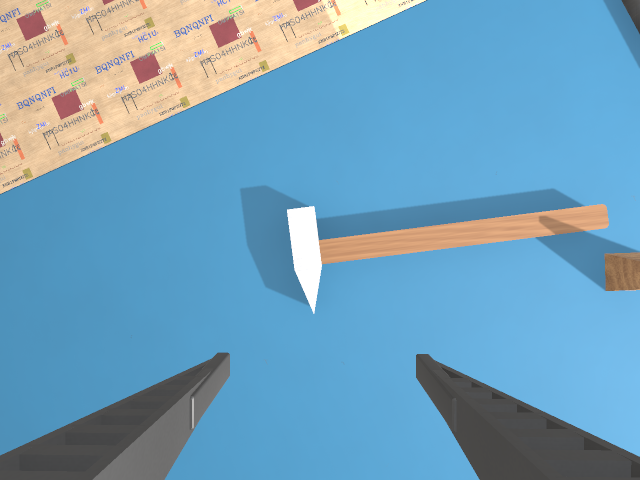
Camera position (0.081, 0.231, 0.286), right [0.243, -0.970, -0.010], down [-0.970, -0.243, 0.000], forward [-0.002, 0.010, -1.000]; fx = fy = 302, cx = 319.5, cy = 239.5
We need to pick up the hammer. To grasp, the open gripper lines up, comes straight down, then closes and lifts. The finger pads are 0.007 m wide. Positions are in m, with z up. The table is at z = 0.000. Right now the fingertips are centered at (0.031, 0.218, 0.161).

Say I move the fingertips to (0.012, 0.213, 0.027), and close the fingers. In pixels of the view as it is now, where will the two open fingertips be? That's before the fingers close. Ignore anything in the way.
(278, 322) and (367, 323)

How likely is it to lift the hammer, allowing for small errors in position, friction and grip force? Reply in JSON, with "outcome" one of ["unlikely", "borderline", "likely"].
{"outcome": "unlikely"}
